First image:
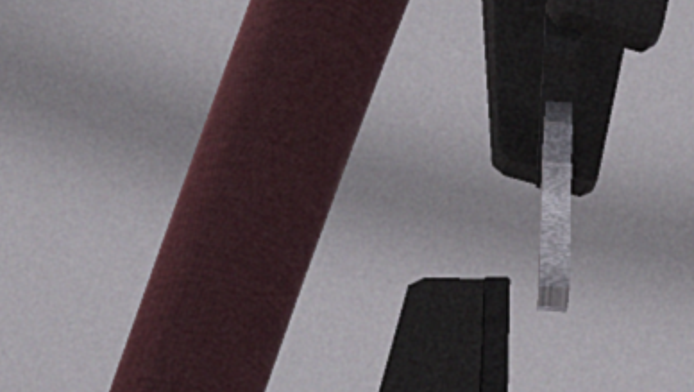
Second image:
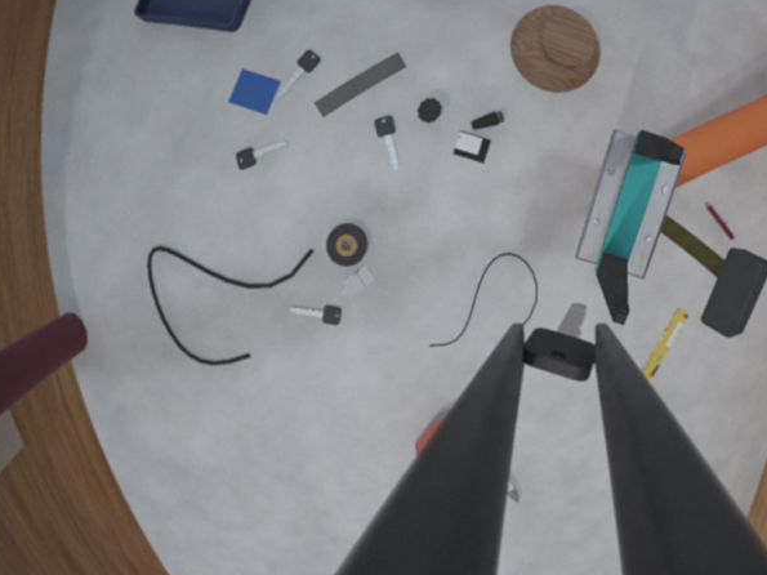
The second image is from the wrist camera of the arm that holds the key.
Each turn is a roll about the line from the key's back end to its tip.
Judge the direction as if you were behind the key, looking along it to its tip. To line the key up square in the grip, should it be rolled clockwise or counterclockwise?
counterclockwise

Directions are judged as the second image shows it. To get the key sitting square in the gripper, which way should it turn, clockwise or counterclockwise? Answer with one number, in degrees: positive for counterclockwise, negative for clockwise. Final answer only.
15
